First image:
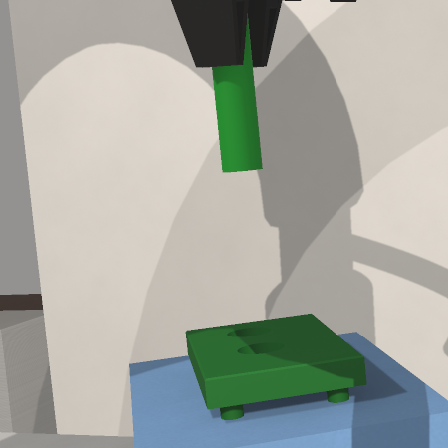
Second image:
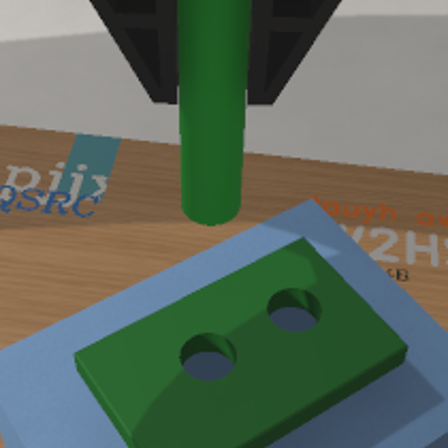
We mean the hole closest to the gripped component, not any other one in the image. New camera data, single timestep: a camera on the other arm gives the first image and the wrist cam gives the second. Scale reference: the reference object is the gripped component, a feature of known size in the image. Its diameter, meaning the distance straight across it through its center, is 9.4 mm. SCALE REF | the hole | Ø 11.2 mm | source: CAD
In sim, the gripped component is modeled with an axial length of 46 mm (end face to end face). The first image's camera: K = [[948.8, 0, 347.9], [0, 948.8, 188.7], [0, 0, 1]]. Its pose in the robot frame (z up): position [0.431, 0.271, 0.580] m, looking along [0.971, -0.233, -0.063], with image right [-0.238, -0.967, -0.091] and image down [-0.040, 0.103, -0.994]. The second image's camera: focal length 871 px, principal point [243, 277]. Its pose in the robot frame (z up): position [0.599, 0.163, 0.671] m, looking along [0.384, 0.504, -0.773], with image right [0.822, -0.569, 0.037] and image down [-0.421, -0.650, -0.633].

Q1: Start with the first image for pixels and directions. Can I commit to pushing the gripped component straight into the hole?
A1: Yes. It's lined up and straight, so push it straight in.
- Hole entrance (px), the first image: [261, 348]
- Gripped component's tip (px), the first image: [242, 170]
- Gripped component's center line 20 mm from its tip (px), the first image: [234, 84]
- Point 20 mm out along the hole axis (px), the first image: [252, 264]
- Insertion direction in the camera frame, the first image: [0.09, 0.99, 0.06]
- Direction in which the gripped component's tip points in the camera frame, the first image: [0.09, 0.99, 0.06]
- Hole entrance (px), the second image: [208, 356]
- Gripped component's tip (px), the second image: [210, 203]
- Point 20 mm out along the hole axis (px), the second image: [209, 292]
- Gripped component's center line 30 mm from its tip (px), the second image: [213, 43]
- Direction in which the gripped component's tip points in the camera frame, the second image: [-0.04, 0.63, 0.77]
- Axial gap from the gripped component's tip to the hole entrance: 42 mm
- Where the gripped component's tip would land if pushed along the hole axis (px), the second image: [209, 354]
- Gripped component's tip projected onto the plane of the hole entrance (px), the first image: [260, 348]
